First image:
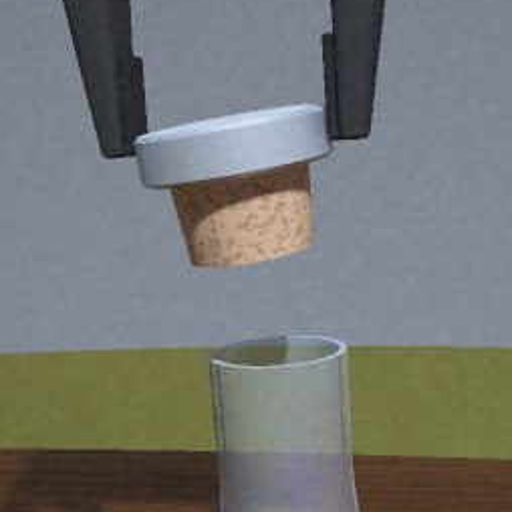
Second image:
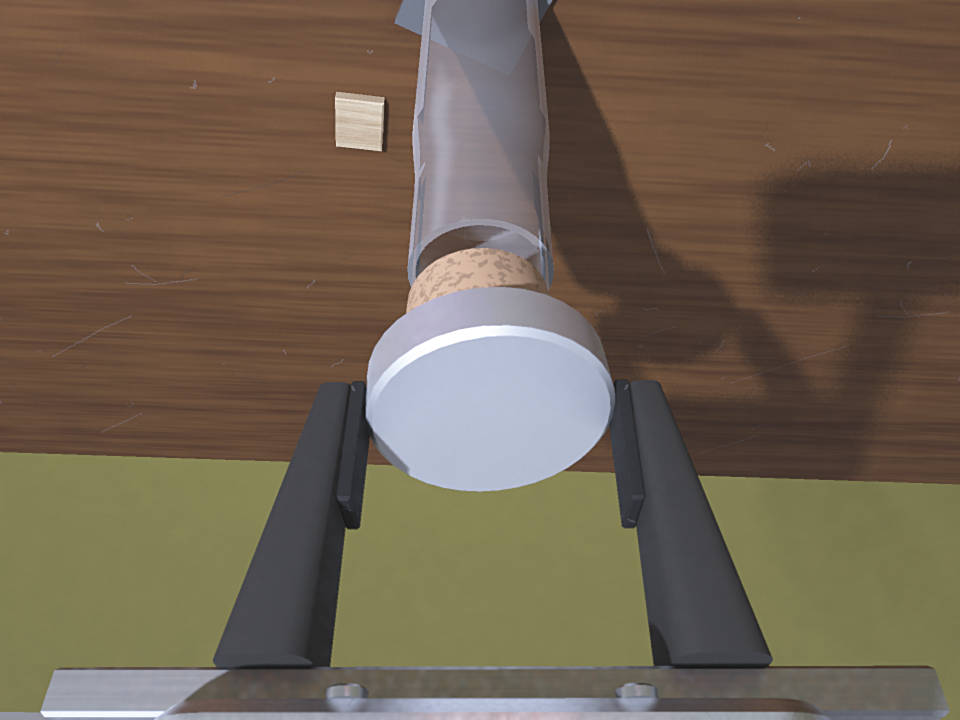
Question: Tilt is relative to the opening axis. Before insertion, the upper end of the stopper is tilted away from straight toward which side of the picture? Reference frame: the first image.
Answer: Left

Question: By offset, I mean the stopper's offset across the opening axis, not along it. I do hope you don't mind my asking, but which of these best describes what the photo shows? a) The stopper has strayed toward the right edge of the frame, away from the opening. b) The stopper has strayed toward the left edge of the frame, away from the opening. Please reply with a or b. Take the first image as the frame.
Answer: b

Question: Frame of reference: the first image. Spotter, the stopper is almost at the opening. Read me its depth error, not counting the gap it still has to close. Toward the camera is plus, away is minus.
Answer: +17.9 mm

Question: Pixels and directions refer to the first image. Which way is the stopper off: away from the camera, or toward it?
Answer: toward

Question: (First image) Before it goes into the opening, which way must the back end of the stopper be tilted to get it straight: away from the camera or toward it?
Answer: The back end must be tilted 4° away from the camera.
